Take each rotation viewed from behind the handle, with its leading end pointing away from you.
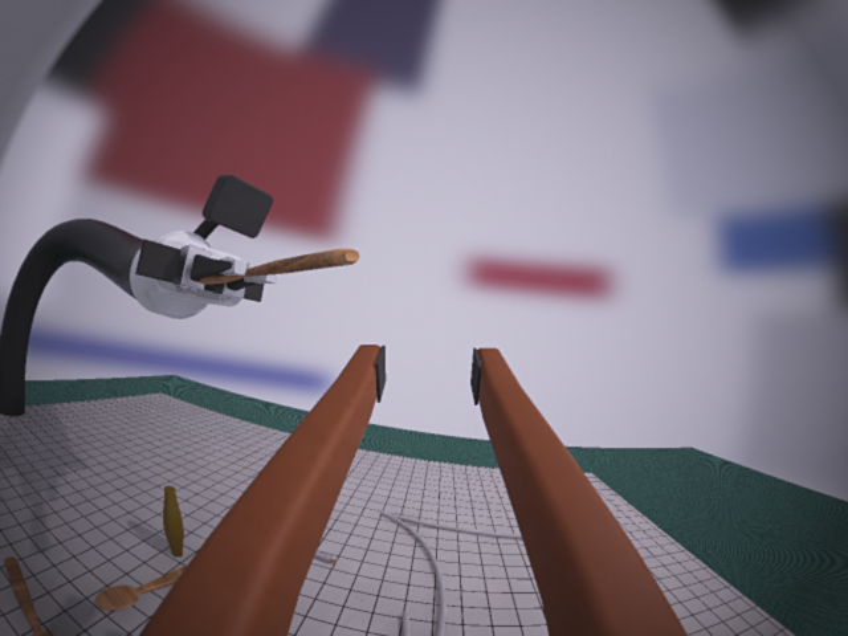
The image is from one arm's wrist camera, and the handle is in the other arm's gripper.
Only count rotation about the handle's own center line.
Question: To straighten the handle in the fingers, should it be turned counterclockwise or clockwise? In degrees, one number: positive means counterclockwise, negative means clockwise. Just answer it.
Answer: 18
